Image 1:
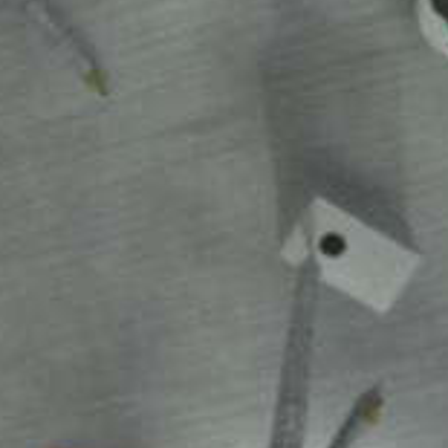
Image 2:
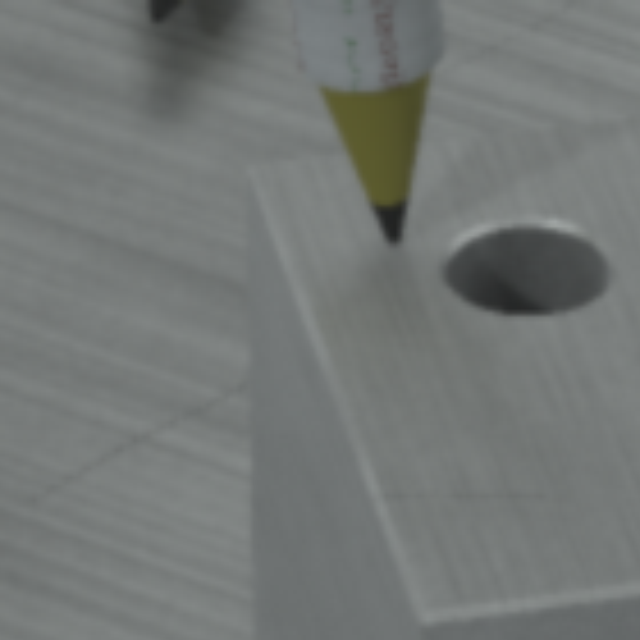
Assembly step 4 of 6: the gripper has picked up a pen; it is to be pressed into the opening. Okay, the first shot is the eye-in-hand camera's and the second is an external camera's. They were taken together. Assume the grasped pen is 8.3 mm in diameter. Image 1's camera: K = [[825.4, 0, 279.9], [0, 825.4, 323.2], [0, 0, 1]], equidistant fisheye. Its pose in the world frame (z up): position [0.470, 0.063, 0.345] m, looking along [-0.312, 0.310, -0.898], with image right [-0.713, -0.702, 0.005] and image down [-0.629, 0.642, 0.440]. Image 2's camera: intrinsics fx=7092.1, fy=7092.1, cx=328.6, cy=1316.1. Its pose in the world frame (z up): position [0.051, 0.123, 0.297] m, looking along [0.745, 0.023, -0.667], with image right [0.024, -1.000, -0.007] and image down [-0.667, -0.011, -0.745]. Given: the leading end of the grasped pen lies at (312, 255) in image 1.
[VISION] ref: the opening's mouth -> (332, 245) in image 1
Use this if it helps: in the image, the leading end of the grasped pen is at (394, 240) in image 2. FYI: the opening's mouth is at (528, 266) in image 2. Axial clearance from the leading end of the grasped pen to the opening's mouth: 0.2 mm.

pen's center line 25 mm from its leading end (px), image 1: (308, 287)
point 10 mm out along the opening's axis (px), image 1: (334, 255)
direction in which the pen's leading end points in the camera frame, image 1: [0.09, -0.48, 0.87]
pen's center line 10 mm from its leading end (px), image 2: (375, 84)
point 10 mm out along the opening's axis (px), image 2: (530, 112)
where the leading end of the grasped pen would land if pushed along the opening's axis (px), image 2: (394, 242)
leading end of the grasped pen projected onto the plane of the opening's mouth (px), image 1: (312, 255)
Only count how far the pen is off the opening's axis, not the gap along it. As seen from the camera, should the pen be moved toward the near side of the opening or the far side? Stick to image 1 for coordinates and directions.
near
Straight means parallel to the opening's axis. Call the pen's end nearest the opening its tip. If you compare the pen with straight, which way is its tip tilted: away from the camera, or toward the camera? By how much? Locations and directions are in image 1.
Toward the camera, 2 degrees
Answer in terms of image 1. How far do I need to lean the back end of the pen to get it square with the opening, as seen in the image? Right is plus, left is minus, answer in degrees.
6°
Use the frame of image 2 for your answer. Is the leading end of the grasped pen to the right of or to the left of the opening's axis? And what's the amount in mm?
7.5 mm left
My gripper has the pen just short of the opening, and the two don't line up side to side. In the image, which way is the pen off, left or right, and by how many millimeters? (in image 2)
Left, 7.5 mm
